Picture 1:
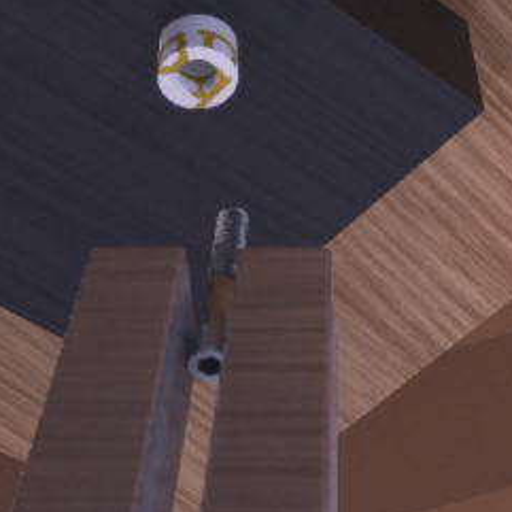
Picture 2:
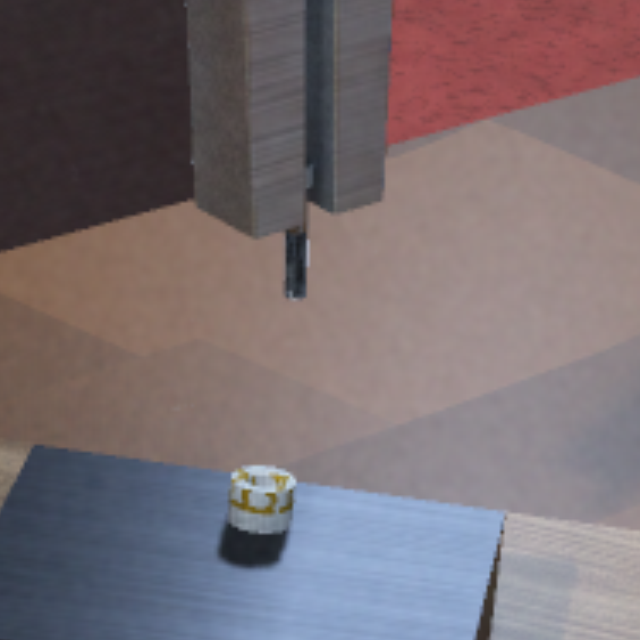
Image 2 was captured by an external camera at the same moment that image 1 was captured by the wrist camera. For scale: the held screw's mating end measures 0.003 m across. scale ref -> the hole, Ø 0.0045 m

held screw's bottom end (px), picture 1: [233, 217]
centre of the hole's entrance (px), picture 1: [197, 78]
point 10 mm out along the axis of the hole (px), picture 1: [197, 138]
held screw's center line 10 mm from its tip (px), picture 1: [222, 292]
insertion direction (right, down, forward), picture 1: [-0.12, -0.60, 0.79]
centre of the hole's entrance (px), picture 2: [263, 479]
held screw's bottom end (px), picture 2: [295, 295]
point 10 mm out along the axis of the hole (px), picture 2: [271, 408]
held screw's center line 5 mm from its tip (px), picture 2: [296, 261]
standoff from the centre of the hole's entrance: 24.6 mm
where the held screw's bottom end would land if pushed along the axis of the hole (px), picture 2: [277, 468]
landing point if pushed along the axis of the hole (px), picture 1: [230, 61]
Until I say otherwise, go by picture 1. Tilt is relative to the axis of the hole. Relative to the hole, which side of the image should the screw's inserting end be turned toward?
Left
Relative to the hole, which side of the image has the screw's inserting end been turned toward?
Right
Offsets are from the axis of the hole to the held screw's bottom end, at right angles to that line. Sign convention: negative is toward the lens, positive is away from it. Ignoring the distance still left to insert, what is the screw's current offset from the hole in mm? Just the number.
-2.3
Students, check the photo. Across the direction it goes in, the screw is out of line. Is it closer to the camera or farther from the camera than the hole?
Closer
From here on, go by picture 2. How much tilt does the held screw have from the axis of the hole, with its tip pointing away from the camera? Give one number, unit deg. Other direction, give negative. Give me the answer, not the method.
4
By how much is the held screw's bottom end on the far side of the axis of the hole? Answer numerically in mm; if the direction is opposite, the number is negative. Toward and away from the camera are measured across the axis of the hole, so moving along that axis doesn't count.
3.9
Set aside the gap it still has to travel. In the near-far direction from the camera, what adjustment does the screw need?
Move it nearer the camera.
